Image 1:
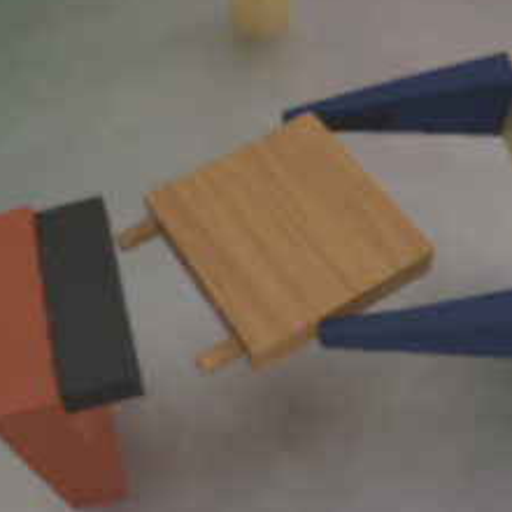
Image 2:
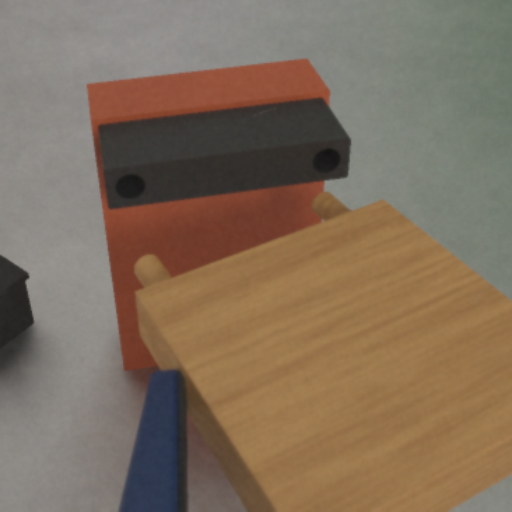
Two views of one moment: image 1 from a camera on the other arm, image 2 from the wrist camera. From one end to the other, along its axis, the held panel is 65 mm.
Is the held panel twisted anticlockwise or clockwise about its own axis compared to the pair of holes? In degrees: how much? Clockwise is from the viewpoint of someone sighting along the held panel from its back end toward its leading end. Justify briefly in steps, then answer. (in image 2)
Across its leading end, its midline runs from (133, 268) to (330, 197)
Matched to the pair of holes, that would run from (133, 268) to (330, 197)
So it's rolled about 0°
Answer: 0°
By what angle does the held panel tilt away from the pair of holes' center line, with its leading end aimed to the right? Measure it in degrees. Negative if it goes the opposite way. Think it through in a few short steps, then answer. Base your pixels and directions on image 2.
Leading end at (237, 230)
50 mm back along its center line: (396, 405)
If it were straight, that would be at (309, 434)
The difference has a component of 93.7 px to the right
At about 6.52 px/mm, that's 93.7 / 6.52 = 14.4 mm
Its back end leans asin(14.4 / 50) = 17° that way, so its leading end points to the left
Answer: -17
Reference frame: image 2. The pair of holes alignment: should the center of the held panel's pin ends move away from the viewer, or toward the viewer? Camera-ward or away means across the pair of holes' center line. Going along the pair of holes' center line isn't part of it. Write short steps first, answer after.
Image 2: leading end at (237, 230), pair of holes at (229, 173)
Image 1: leading end at (156, 303), pair of holes at (121, 289)
Let g be the gap along the axis, d the offset away from image 2's camera, and s the offset to the right in image 2
s ≈ -2.7 mm
In image 2 it looks 11.6 mm out along the axis: 0.59 g + 0.81 d + 0.01 s = 11.6
In image 1 it looks 7.5 mm out along the axis: 1.0 g + 0.07 d + 0.02 s = 7.5
Solving: g = 6.9 mm, d = 9.3 mm
Answer: toward
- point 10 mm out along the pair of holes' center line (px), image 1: (162, 279)
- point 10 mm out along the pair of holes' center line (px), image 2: (240, 201)
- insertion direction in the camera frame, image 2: [-0.16, -0.52, 0.84]
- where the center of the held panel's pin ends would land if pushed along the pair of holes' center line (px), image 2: (230, 211)
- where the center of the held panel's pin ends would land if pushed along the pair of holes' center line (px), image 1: (129, 310)
